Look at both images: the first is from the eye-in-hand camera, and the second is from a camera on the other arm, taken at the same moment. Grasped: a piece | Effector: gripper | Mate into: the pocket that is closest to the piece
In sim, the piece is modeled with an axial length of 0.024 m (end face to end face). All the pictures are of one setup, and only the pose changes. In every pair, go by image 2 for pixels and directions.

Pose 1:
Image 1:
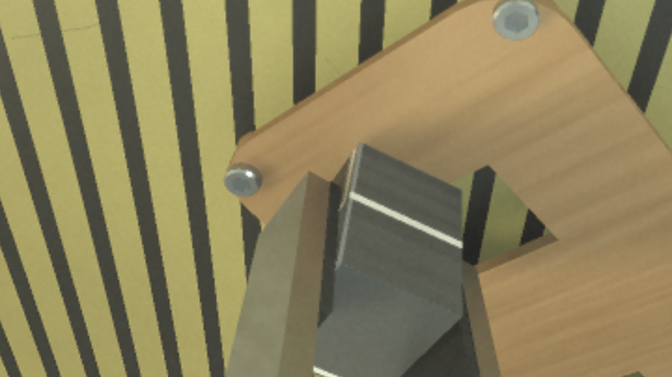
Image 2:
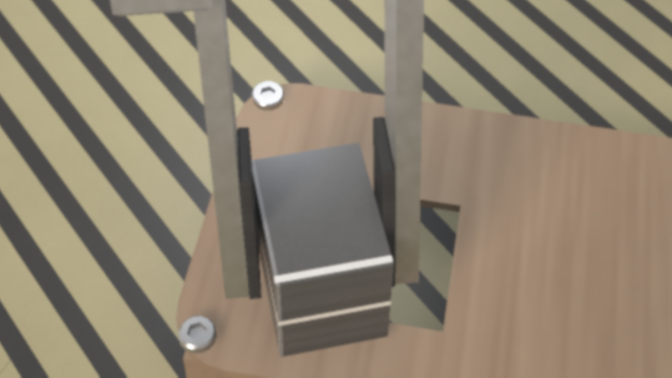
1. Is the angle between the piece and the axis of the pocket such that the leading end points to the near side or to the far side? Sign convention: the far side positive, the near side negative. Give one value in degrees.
0
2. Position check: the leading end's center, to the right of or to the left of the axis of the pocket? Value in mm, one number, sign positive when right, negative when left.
-14
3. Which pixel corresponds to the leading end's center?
(319, 284)
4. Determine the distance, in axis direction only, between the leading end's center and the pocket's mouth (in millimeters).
0 mm

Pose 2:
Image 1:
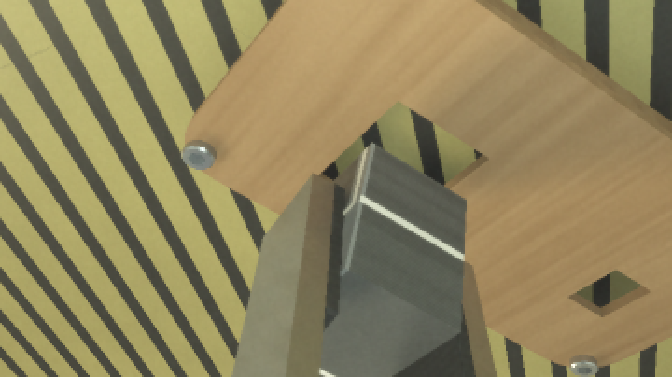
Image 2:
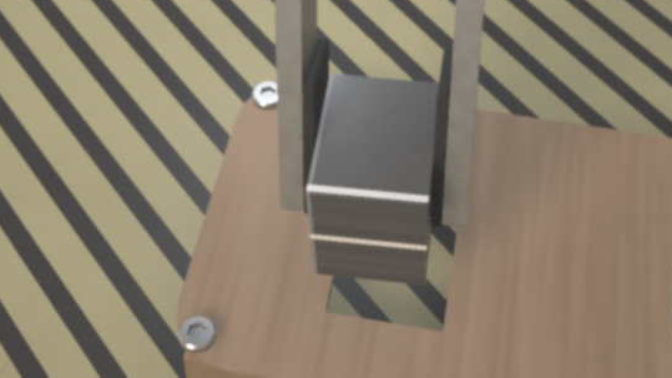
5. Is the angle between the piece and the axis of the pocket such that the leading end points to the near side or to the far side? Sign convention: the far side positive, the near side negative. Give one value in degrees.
0
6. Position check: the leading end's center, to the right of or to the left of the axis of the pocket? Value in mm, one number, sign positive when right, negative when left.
-4
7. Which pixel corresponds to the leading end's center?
(378, 218)
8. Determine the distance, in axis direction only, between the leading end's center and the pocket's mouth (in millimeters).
12 mm
